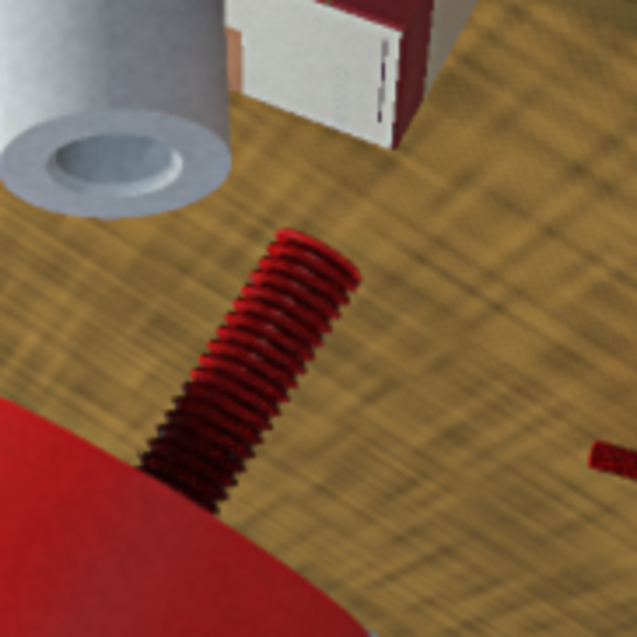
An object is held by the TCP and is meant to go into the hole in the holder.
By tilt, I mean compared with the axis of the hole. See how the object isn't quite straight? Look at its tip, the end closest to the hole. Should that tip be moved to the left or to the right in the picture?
Left
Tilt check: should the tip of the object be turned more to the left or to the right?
left
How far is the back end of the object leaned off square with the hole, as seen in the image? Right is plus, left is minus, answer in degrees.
-33.0°
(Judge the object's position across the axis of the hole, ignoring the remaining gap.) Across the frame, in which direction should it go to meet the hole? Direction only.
left
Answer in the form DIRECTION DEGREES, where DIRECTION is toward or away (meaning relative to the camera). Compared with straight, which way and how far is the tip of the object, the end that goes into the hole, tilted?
toward 9.8
